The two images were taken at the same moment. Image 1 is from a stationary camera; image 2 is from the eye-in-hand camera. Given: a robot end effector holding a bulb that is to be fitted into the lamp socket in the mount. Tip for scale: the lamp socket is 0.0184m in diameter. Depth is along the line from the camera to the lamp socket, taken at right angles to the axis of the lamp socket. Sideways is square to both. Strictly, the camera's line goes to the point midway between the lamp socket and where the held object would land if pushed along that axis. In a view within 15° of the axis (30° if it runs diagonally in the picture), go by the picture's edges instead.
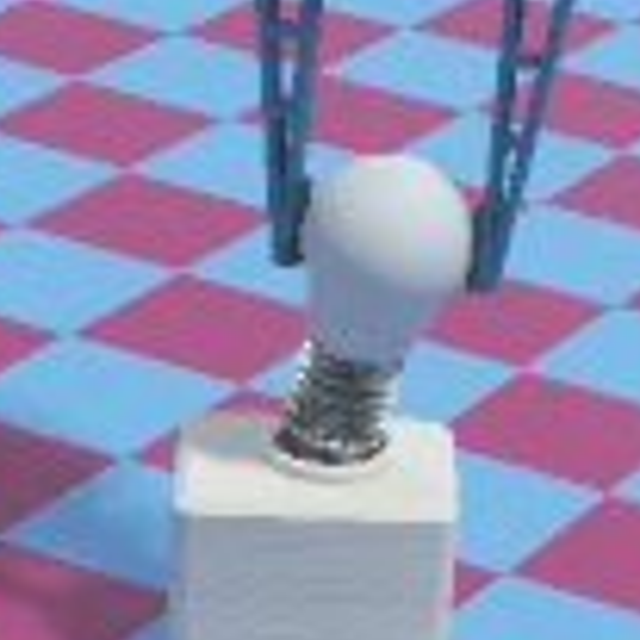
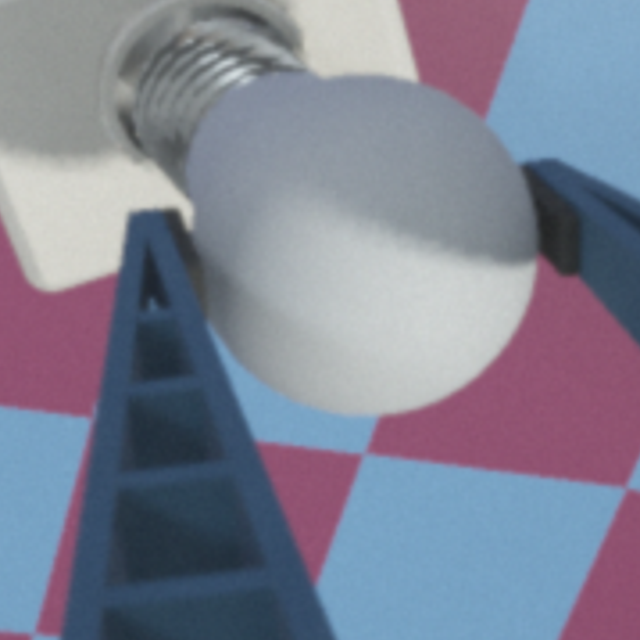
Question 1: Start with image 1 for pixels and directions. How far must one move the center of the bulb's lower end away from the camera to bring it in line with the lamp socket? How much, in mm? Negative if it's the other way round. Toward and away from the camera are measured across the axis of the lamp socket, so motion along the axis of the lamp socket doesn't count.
-0.2
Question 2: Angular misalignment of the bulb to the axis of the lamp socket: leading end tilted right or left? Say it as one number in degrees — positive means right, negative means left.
-11.9
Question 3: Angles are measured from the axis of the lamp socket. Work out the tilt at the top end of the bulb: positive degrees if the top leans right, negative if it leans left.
+11.9°
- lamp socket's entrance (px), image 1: [330, 440]
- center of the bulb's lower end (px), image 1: [331, 430]
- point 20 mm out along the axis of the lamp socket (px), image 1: [337, 329]
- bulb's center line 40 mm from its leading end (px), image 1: [396, 210]
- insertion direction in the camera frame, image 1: [-0.12, 0.92, 0.37]
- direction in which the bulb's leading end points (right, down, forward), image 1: [-0.31, 0.90, 0.30]
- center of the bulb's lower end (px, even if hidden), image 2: [210, 96]
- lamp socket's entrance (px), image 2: [207, 90]
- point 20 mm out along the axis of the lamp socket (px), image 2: [243, 187]
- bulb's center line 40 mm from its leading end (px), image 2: [388, 271]
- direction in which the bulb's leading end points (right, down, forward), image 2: [-0.23, -0.40, 0.89]
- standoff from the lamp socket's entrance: 1.7 mm
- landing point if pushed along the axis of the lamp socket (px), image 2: [207, 89]
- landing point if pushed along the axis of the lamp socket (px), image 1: [330, 440]
